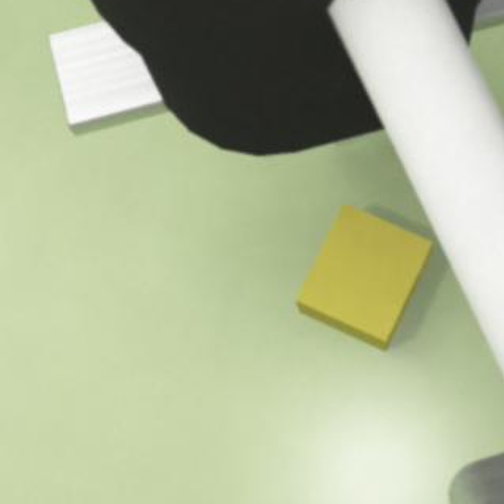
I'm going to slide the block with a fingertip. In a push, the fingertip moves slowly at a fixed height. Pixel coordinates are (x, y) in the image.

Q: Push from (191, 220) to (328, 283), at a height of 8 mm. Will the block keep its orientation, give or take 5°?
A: No.
